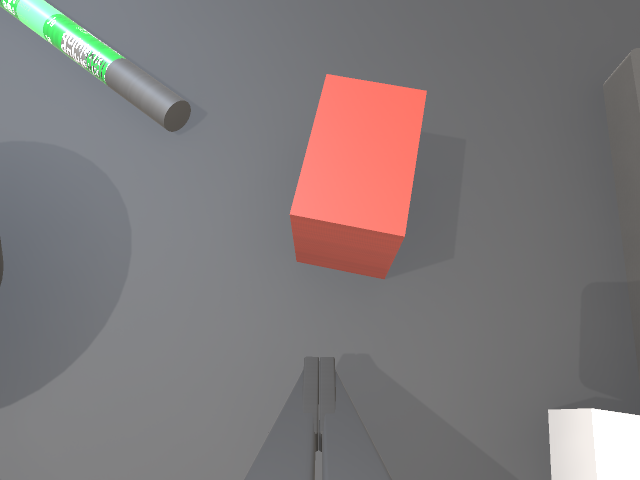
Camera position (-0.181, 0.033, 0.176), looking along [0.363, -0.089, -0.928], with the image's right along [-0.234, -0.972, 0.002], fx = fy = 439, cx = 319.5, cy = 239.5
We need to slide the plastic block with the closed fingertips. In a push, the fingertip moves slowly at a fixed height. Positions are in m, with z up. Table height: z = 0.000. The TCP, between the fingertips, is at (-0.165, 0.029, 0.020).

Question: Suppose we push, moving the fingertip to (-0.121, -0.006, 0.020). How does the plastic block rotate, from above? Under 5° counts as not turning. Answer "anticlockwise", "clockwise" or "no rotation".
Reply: anticlockwise

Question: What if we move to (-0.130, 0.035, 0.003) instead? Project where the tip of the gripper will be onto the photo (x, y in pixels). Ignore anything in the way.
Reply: (284, 287)

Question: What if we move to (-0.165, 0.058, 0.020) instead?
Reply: (235, 386)

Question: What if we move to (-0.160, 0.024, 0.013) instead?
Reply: (329, 352)
